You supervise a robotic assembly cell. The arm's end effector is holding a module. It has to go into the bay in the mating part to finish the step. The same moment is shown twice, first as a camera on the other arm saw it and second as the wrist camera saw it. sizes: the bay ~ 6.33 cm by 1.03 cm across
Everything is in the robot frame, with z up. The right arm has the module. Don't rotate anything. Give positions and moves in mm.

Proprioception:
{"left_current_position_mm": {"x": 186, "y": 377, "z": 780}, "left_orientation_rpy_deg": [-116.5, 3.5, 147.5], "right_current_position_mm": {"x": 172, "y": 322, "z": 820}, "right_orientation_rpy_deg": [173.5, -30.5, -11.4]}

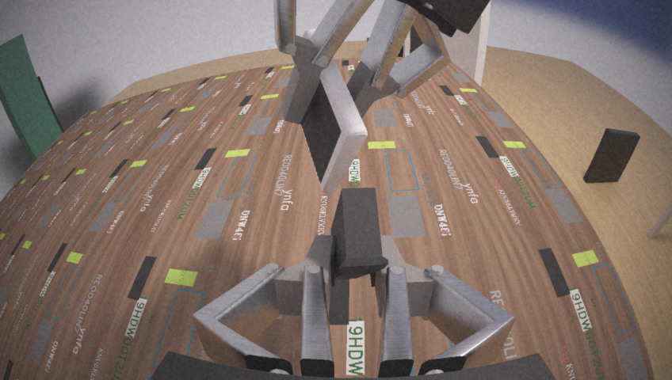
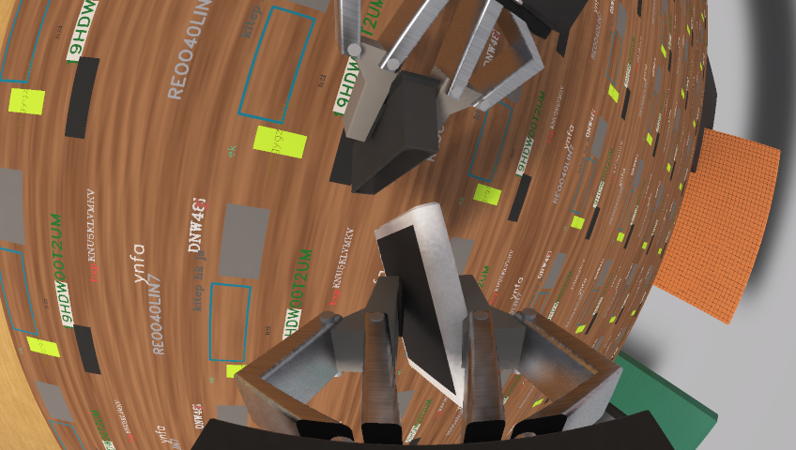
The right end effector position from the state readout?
{"x": 172, "y": 322, "z": 820}
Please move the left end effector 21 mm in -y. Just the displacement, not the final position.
{"x": 0, "y": -21, "z": 0}
